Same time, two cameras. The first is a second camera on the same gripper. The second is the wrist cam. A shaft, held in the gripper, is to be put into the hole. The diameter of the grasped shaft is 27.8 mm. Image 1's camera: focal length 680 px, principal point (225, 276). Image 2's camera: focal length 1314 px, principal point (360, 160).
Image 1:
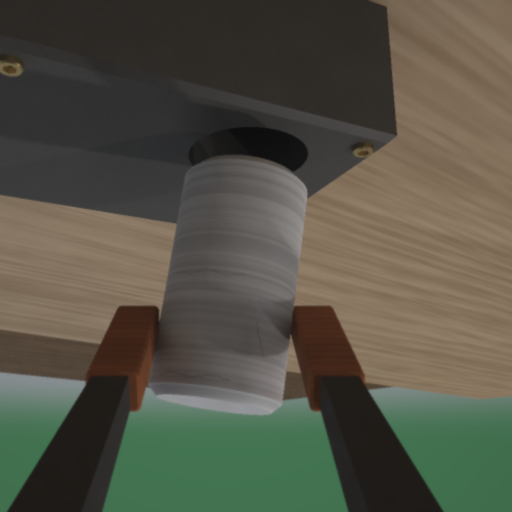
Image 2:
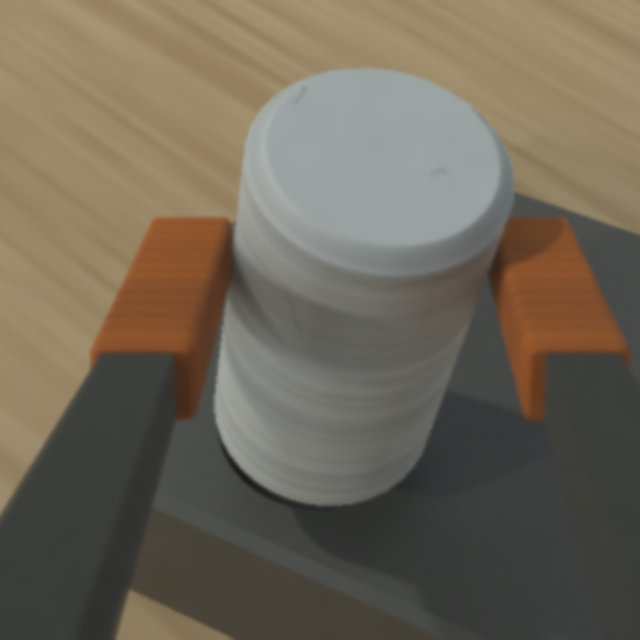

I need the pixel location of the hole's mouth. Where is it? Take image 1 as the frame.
(248, 156)

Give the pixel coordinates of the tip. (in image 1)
(247, 179)

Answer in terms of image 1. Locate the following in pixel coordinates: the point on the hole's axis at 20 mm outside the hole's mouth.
(248, 236)

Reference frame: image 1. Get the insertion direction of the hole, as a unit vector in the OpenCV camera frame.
[0.00, -0.96, 0.29]

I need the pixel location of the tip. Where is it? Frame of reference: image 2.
(321, 413)

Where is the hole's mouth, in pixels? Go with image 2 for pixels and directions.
(320, 413)

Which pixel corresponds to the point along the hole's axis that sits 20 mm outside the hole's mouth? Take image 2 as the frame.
(316, 331)

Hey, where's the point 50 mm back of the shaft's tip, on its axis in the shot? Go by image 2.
(382, 158)

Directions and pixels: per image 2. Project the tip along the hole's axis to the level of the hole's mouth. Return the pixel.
(323, 444)

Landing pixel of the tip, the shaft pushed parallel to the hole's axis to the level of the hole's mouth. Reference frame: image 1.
(246, 147)

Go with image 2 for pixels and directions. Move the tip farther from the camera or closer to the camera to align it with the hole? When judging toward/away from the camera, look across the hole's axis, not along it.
Farther

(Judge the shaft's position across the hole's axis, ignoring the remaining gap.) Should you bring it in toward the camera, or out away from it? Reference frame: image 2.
Out away from it

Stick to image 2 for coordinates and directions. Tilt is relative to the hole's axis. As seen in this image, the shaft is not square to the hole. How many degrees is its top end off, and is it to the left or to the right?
8 degrees, to the right

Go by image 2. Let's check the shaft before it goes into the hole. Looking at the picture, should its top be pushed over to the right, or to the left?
Left

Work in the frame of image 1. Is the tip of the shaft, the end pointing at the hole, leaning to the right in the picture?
Yes

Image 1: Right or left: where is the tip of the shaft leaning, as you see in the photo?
right
